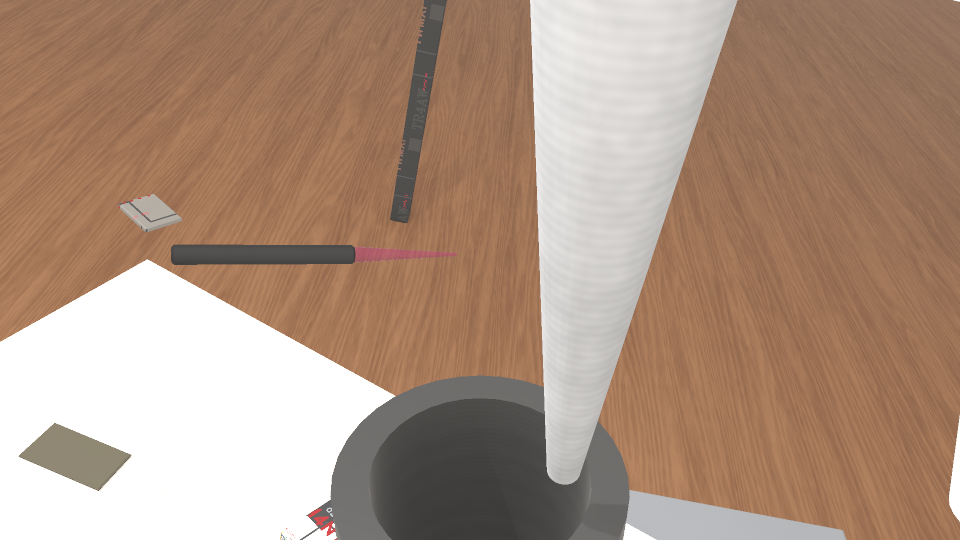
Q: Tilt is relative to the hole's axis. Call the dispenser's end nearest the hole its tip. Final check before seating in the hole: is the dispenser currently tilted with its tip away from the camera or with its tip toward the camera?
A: It is tilted with its tip 9° away from the camera.
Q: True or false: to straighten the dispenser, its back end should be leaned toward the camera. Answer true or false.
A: false
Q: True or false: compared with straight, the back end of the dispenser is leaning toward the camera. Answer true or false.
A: true
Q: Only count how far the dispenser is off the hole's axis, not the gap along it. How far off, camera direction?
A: 2.8 mm too close to the camera.
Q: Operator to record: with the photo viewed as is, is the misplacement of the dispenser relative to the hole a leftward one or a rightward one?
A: Rightward
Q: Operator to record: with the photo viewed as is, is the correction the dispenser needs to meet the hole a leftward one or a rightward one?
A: Leftward
